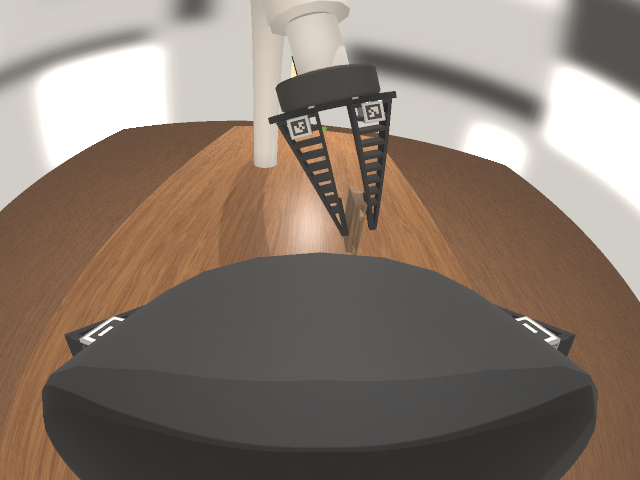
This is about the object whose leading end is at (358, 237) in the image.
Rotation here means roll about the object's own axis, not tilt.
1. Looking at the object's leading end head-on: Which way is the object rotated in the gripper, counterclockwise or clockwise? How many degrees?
19 deg clockwise
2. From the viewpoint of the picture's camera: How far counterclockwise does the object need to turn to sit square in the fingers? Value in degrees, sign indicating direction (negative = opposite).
19
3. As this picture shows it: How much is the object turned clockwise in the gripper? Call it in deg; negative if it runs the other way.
19
